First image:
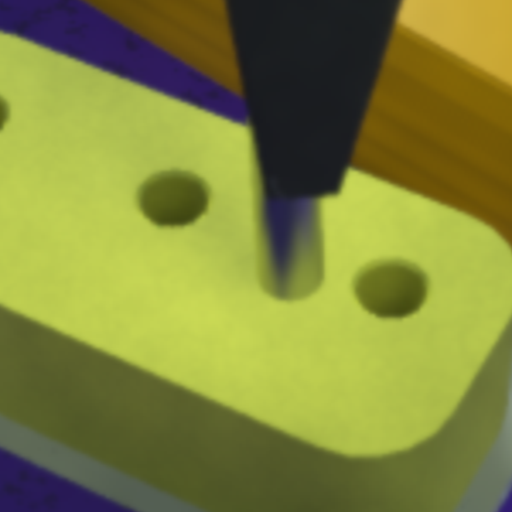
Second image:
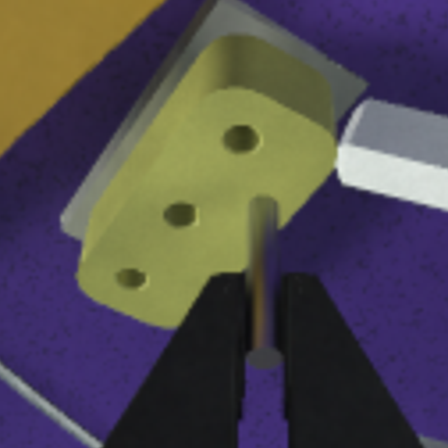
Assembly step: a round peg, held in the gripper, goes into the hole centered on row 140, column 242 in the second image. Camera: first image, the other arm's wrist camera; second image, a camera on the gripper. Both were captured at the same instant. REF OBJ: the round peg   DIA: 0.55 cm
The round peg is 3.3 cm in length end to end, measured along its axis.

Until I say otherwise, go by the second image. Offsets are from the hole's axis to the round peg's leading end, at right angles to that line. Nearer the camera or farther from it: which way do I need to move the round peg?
Nearer the camera.
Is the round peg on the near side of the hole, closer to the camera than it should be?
No
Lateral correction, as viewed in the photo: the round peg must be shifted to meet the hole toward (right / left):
Left
